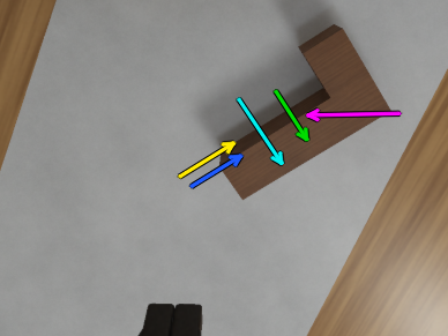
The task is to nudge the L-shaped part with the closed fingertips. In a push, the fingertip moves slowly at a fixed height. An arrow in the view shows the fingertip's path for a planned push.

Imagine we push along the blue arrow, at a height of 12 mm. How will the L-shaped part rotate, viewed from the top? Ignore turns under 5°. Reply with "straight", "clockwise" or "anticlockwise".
straight
